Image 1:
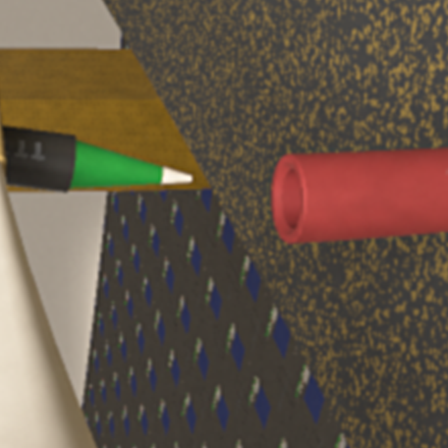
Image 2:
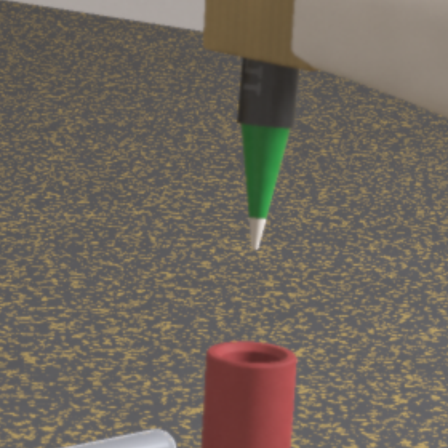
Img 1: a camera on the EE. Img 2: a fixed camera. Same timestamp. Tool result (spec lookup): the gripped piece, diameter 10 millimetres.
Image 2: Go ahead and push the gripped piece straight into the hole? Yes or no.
No. Tilt the gripped piece's back end 7.8° nearer to the camera, pivoting on its leading end. Move the gripped piece 1 mm to the right and 4 mm nearer to the camera. Then slide it straight in.
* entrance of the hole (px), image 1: (286, 198)
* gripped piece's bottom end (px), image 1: (190, 178)
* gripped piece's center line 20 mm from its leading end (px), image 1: (78, 164)
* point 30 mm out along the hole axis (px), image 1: (123, 204)
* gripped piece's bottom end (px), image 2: (254, 248)
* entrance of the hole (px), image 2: (251, 353)
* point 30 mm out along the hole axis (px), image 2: (261, 185)
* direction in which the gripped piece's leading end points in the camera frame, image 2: [-0.10, 0.98, 0.18]
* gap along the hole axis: 18 mm
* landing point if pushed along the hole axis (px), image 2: (248, 346)
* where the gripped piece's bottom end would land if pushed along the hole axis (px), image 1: (285, 175)
